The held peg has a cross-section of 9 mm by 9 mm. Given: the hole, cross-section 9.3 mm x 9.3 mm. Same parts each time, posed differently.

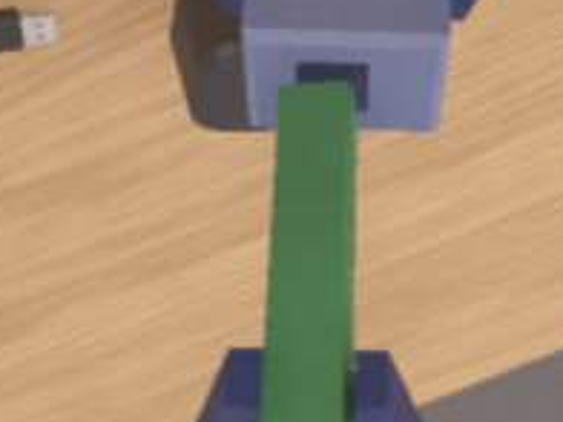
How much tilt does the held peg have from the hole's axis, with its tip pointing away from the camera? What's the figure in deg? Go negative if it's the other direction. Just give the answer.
0.0

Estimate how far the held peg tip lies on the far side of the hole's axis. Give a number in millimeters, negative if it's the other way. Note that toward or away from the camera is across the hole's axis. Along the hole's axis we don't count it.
0.3

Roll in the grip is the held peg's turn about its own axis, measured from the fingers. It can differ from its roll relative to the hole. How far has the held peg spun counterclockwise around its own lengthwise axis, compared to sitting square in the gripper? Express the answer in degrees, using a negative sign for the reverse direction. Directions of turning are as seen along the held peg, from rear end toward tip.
7.8

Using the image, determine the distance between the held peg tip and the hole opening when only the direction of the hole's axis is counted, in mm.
3.0 mm

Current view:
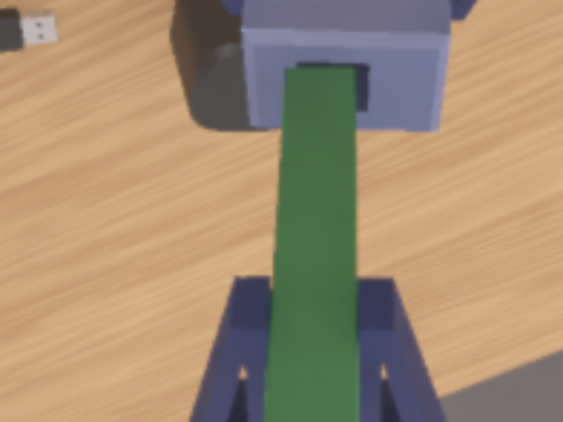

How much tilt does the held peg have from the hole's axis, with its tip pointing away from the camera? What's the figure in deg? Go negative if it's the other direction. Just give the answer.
11.7

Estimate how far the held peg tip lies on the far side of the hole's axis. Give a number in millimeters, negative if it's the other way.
0.5

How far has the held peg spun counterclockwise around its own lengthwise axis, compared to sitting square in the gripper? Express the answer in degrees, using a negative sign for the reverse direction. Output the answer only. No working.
0.0

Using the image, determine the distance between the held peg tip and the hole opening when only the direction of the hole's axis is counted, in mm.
1.1 mm

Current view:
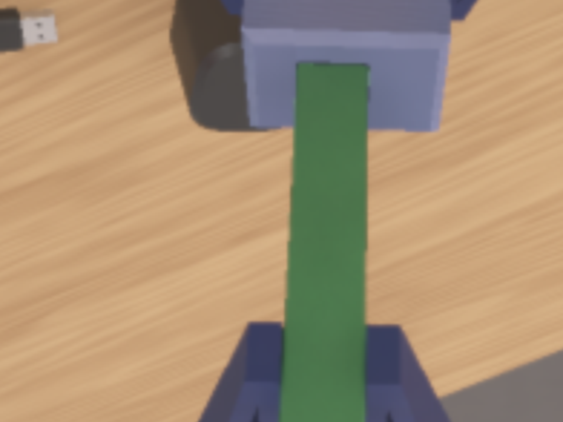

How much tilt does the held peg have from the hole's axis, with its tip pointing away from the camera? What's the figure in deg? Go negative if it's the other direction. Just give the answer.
0.0

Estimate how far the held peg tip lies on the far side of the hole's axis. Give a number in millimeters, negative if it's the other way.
0.0

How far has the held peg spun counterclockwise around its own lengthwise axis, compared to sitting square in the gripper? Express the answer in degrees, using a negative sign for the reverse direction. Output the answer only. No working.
0.0

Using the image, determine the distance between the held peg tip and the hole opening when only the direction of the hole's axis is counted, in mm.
0.1 mm

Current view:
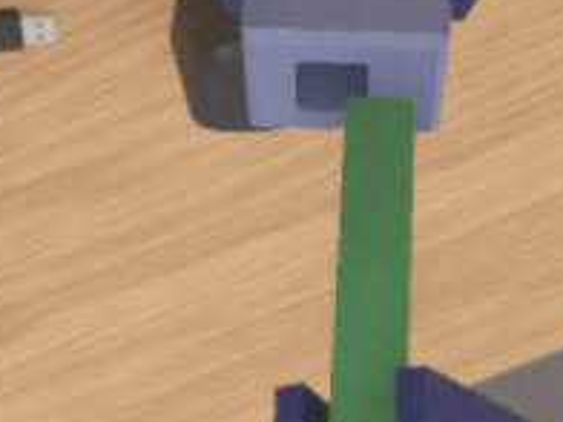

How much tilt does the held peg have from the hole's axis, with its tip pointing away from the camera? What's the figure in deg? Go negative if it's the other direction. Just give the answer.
-6.7

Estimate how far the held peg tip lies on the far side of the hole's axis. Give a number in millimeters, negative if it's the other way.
4.7

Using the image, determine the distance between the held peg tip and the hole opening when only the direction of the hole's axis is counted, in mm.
0.8 mm

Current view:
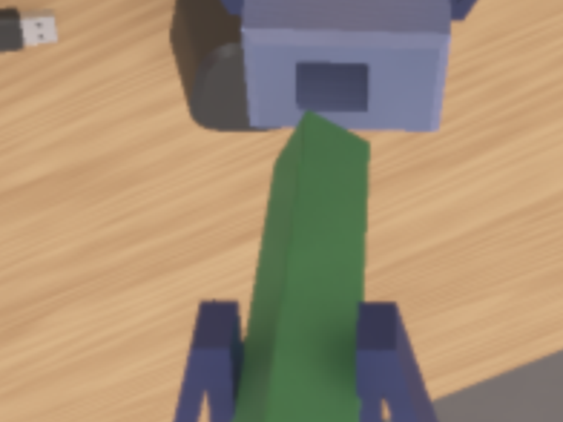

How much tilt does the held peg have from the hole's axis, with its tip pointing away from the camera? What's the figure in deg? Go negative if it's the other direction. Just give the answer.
21.6

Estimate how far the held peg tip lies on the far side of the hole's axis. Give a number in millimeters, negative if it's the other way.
-1.3

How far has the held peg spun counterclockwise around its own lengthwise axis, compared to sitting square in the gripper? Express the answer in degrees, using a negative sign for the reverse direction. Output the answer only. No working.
-30.2

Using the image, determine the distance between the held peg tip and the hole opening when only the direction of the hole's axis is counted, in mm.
11.8 mm

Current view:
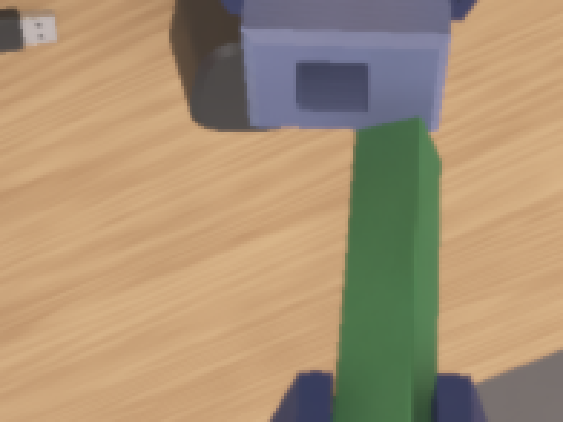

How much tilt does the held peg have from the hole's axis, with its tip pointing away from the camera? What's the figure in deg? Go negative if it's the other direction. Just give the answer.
4.6

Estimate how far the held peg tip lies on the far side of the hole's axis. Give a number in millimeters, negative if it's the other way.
3.8

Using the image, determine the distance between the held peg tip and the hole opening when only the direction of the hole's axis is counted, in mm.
6.4 mm

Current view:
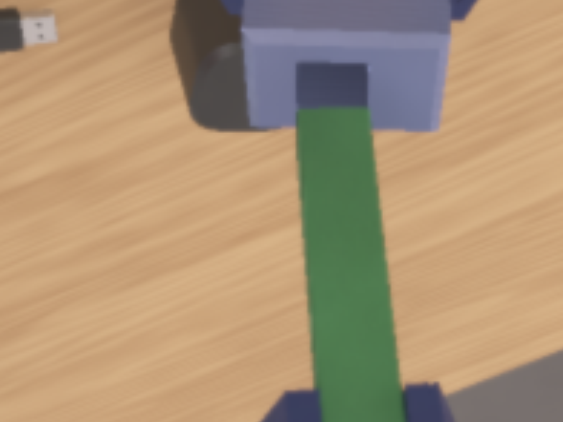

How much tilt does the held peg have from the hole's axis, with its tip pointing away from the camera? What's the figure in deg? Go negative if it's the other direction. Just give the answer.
-1.5

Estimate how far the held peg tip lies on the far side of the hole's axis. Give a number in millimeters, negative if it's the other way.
0.1

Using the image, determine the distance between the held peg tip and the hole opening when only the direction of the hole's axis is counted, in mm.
7.0 mm

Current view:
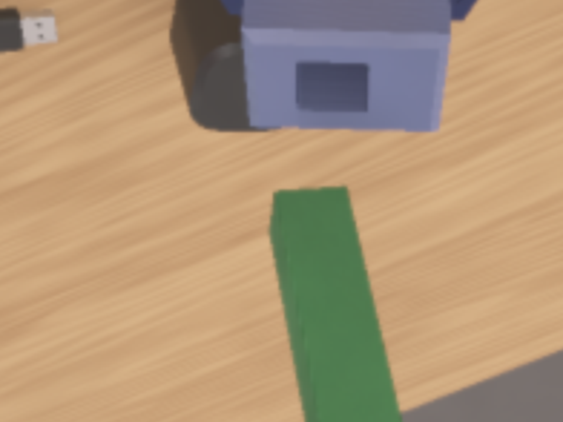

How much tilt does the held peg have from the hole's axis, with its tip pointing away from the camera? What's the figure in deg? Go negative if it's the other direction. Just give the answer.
-0.1

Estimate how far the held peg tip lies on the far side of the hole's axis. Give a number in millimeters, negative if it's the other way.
2.0

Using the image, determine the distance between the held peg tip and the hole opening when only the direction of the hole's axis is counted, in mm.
18.0 mm
